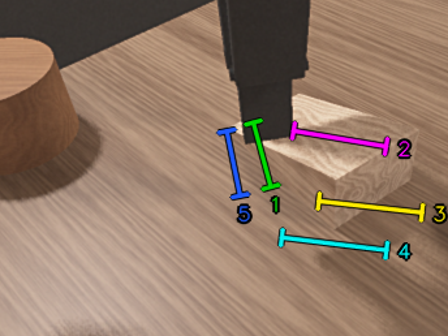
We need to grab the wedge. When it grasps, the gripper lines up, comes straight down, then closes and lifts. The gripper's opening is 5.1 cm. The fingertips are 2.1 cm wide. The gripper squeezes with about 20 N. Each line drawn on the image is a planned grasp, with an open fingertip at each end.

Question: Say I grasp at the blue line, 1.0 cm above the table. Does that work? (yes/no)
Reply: no
